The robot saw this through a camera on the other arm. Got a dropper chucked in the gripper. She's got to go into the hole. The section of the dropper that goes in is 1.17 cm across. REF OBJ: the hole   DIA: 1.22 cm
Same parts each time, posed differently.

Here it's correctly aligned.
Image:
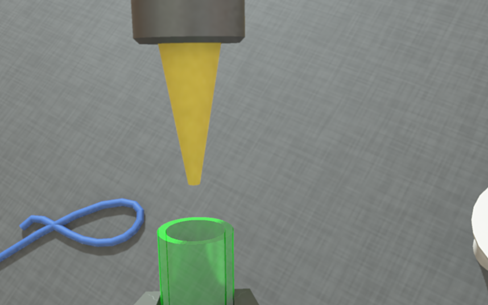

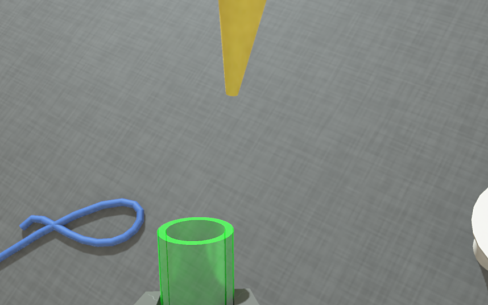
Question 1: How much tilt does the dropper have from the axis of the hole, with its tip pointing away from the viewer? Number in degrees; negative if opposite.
+16
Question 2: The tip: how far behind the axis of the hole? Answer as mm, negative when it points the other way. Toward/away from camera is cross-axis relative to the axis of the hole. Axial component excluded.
+0.5
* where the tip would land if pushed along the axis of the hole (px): [233, 228]

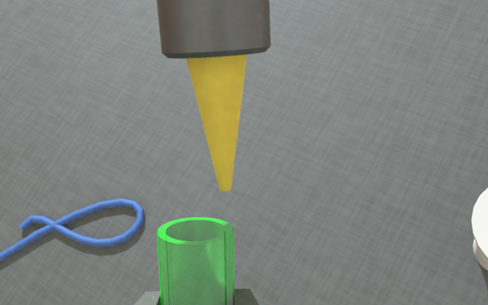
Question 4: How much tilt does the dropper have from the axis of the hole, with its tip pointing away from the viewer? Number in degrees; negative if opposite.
+2
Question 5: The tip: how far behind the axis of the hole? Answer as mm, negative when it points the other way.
+2.3
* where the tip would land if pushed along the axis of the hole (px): [225, 225]

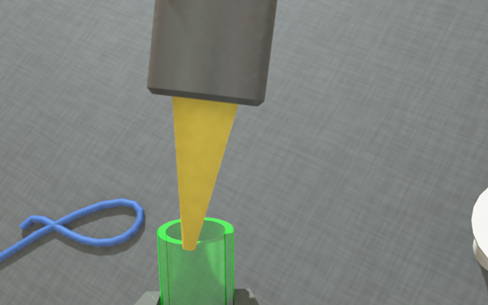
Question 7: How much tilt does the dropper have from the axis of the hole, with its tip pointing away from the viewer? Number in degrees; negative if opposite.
-5
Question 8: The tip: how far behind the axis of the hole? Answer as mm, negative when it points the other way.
-10.2
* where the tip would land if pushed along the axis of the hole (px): [188, 250]

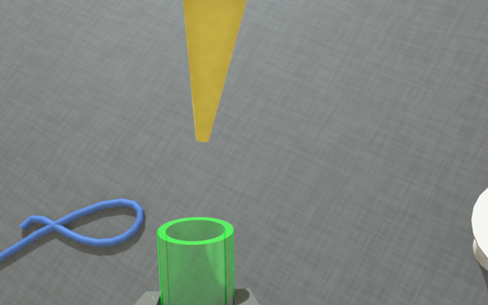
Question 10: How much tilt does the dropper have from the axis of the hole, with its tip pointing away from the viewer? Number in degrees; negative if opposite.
+3
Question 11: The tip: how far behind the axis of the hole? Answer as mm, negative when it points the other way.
-5.0
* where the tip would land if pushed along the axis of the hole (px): [204, 238]
